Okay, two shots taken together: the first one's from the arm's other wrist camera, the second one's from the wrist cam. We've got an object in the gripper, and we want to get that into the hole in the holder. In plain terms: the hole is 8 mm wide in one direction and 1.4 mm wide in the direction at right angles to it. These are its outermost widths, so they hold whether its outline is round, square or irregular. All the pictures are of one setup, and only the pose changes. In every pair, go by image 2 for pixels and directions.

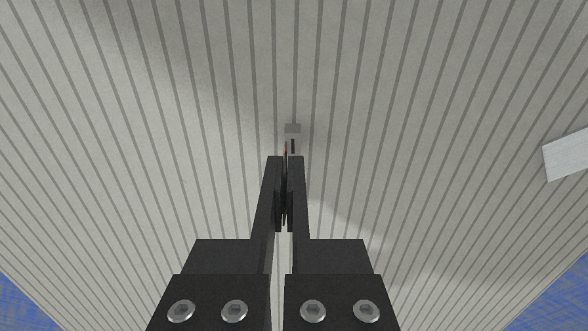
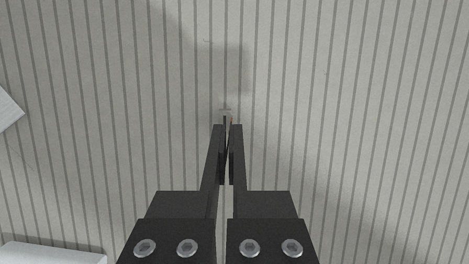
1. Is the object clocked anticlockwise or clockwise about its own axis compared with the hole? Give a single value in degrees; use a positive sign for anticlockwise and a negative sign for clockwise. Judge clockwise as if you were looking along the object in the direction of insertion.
-9.3

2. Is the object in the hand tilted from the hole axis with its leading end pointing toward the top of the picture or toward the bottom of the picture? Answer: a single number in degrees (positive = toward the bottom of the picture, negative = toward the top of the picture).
-8.9

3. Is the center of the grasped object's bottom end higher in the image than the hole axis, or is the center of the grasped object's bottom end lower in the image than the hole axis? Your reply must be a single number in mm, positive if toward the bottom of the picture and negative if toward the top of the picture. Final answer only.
-0.8

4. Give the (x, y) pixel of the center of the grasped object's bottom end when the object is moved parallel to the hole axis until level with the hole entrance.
(231, 121)

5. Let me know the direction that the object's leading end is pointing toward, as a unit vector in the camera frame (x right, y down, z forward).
[0.03, -0.38, 0.93]

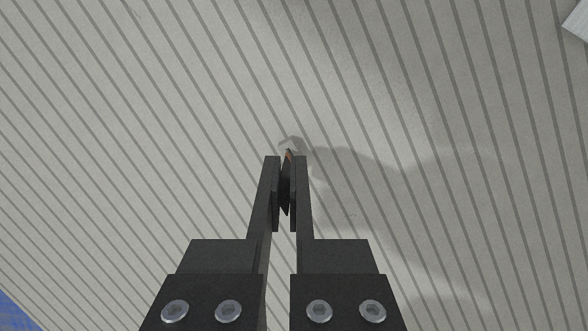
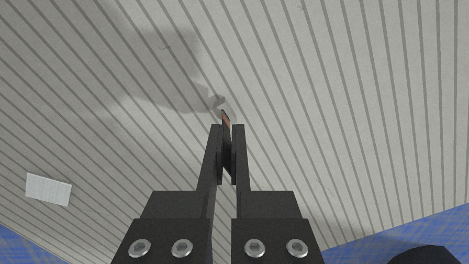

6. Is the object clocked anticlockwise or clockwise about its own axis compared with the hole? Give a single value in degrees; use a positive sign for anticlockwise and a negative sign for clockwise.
0.0

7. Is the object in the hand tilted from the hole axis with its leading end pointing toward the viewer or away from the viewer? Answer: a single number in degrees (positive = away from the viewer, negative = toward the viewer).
0.0

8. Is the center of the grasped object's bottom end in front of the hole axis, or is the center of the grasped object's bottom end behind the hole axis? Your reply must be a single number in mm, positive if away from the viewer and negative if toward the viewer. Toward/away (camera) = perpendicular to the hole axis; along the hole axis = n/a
0.1

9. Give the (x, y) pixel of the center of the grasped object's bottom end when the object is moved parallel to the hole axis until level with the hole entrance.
(225, 115)

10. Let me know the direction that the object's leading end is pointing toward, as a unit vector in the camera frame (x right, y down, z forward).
[-0.06, -0.51, 0.86]

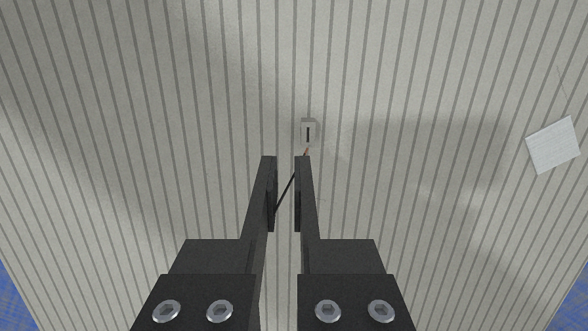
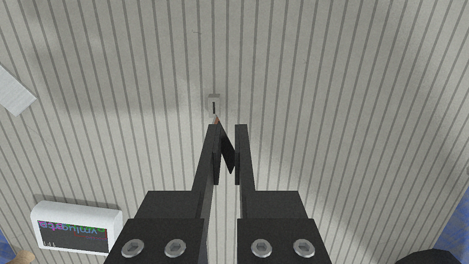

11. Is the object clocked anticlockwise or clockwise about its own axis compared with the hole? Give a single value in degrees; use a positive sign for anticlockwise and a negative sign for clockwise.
-21.5

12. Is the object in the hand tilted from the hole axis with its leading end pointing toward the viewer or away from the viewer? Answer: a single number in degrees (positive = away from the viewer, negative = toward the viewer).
4.6

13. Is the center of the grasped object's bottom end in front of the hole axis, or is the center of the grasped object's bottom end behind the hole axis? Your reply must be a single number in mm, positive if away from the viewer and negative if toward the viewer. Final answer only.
-0.5

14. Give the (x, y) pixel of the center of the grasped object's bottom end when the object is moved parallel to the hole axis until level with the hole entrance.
(216, 107)

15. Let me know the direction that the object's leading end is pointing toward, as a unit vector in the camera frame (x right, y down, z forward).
[-0.24, -0.40, 0.89]

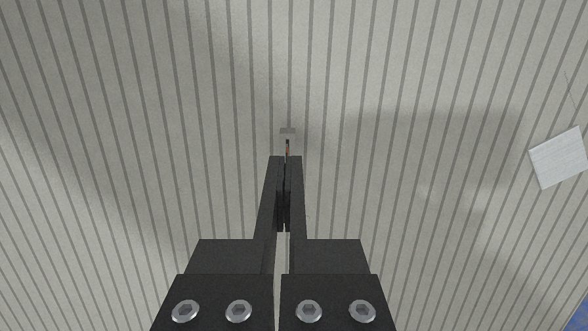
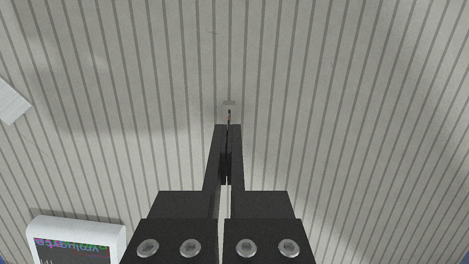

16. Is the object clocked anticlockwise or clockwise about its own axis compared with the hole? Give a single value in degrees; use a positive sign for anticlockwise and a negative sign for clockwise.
0.0

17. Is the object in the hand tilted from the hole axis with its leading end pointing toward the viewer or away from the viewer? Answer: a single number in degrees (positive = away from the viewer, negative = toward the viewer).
0.0

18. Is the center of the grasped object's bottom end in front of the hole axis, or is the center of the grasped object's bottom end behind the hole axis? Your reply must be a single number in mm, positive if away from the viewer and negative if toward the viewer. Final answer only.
0.0

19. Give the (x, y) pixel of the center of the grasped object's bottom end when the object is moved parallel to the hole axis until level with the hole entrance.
(229, 116)

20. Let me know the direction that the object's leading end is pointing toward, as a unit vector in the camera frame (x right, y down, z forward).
[0.00, -0.43, 0.90]
